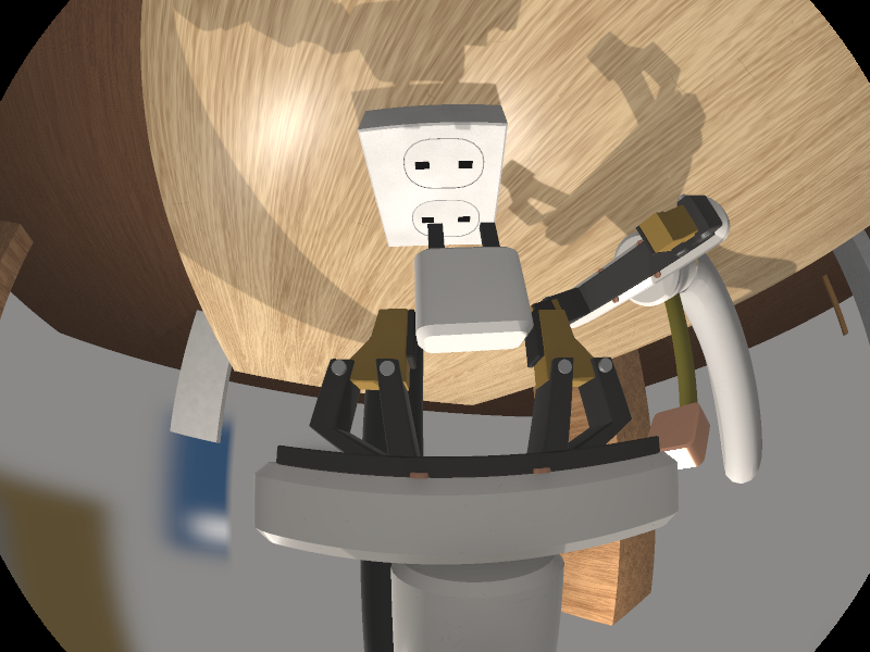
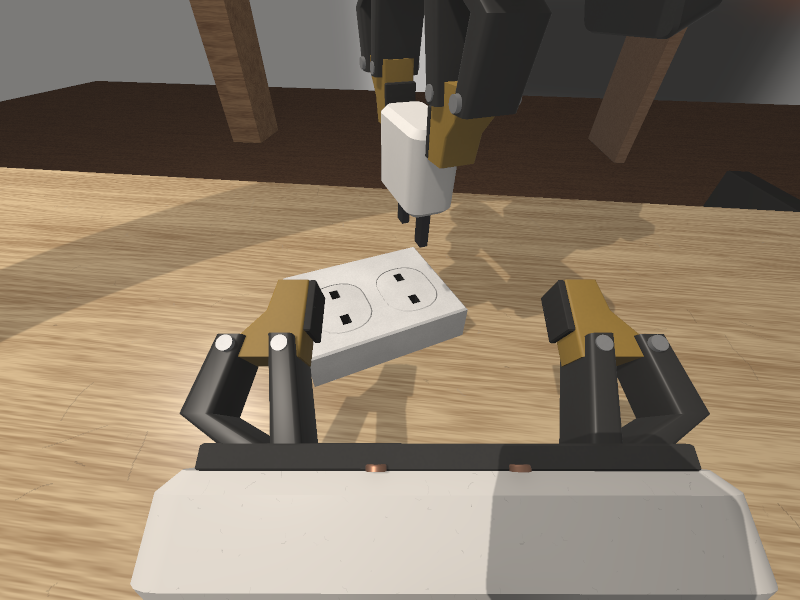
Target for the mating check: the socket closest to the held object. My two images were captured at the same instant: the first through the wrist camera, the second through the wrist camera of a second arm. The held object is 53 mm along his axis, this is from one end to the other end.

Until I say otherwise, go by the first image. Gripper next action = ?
Swing the held object's back end 3° to the left, pivoting on its tip. Twist it 2° anticlockwise, as seen from its back end. Shift the held object 6.9 mm to the left and 1.5 mm nearer to the camera. Then slide it straight in.
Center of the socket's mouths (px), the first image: (443, 164)
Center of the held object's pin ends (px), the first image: (461, 224)
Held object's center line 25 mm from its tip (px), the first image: (467, 272)
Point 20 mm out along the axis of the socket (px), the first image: (444, 188)
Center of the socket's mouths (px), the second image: (406, 287)
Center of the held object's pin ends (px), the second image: (411, 231)
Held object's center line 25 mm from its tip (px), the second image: (414, 184)
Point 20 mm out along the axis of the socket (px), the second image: (407, 260)
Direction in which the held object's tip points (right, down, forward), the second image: [-0.03, 0.70, 0.71]
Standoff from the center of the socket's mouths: 42.7 mm
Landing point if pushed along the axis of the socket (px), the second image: (409, 295)
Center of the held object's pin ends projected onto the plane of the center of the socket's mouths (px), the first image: (457, 166)
